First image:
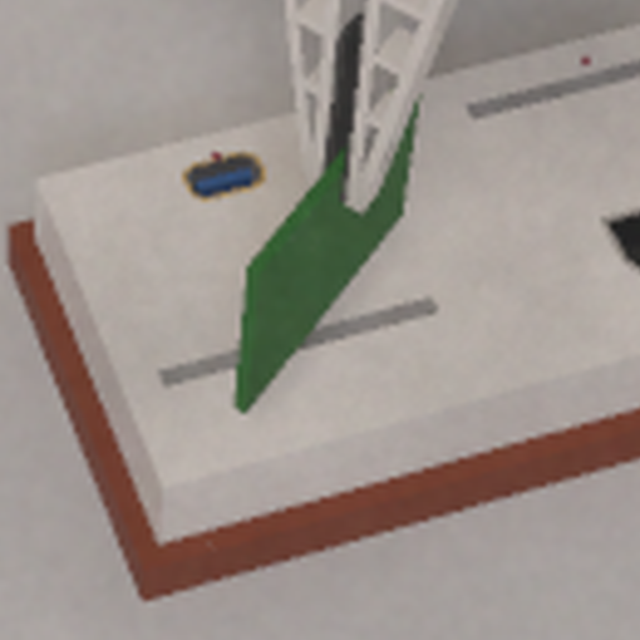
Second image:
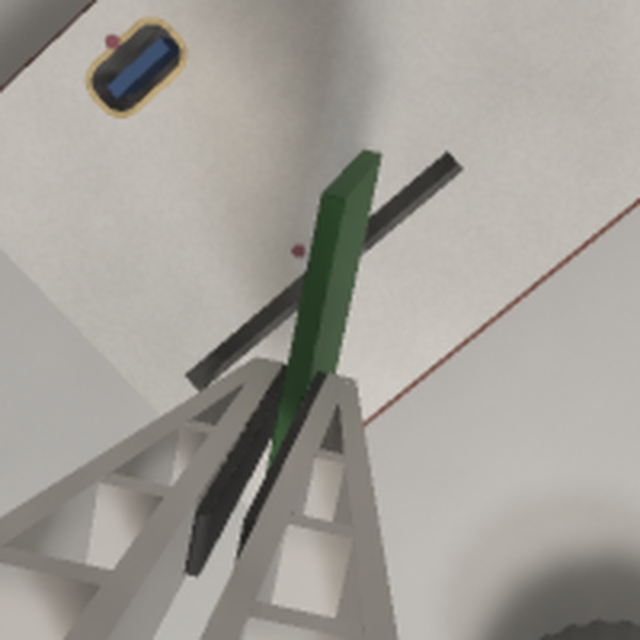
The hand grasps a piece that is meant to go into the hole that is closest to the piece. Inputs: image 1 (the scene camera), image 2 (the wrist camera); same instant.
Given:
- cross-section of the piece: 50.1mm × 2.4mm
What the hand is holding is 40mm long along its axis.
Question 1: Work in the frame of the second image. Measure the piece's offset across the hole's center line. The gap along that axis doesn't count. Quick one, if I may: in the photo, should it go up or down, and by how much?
Up, 4.8 mm

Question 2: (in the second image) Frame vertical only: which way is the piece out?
Toward the bottom

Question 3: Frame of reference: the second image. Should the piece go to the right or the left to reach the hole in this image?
The left

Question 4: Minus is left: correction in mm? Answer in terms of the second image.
-4.0 mm

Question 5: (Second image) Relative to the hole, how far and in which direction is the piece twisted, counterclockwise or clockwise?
It's twisted 37° counterclockwise.

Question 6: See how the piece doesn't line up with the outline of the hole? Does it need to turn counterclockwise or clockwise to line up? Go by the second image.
clockwise
